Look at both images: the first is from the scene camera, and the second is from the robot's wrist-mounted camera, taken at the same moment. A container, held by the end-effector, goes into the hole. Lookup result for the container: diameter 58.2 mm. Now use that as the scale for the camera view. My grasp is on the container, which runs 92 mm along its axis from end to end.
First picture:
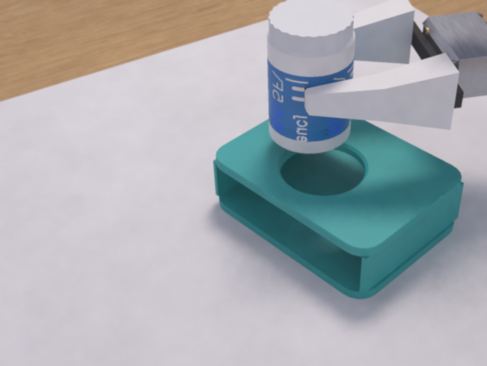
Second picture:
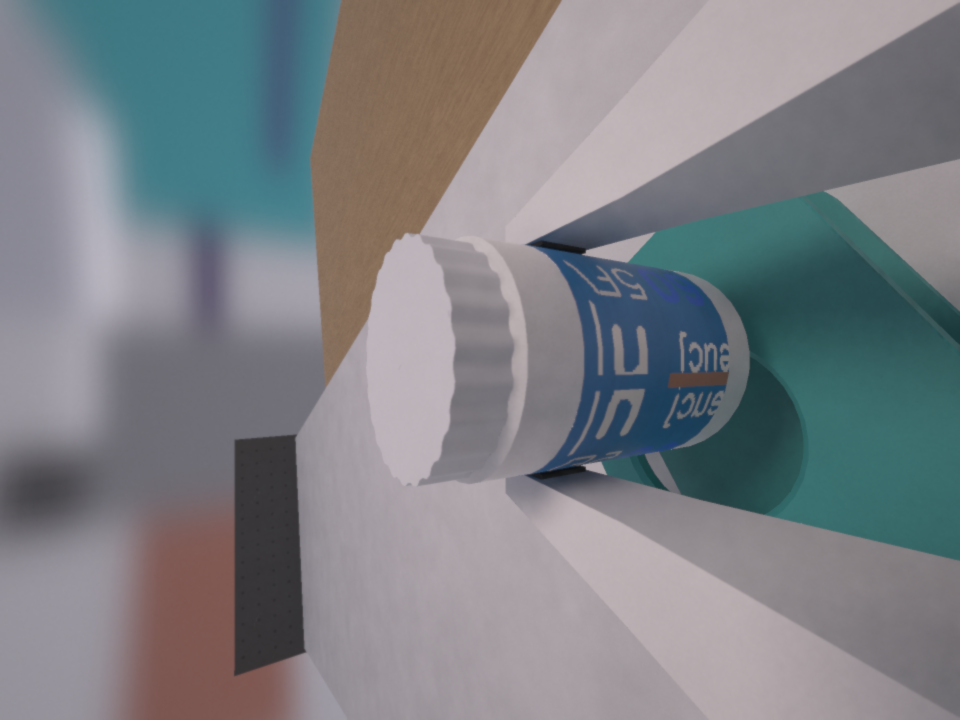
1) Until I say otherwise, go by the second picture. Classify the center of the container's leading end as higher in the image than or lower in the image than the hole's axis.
Higher
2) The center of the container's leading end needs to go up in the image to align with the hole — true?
No
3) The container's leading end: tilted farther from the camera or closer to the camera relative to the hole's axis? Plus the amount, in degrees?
0 degrees
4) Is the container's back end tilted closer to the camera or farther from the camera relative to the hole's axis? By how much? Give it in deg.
0 degrees
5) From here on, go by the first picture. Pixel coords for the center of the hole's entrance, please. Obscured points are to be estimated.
x=322, y=166
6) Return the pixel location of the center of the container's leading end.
x=309, y=131
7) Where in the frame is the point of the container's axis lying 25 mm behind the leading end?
x=309, y=101
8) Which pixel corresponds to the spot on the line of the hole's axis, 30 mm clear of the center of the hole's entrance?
x=323, y=131
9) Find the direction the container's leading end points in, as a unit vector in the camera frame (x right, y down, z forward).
[0.04, 0.77, 0.63]
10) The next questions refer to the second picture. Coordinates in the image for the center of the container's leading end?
x=660, y=359
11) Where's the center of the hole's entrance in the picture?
x=697, y=431
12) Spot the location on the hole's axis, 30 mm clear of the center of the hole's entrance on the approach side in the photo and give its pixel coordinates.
x=639, y=439
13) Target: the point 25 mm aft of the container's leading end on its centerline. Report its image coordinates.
x=608, y=359
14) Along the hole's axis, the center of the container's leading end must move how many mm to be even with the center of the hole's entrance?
14 mm
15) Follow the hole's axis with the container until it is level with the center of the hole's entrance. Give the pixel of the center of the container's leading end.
x=686, y=359
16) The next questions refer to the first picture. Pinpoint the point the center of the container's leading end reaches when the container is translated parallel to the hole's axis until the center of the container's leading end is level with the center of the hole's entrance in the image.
x=309, y=146
